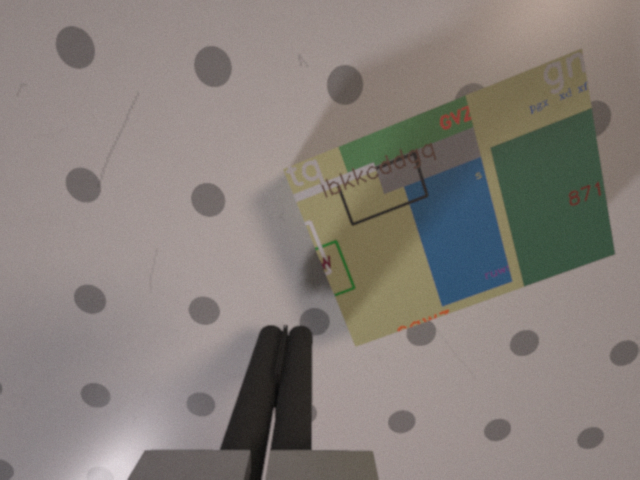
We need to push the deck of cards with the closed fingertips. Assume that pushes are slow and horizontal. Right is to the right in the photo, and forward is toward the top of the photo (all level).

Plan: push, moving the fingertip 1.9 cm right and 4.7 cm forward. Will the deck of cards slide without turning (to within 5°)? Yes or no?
No
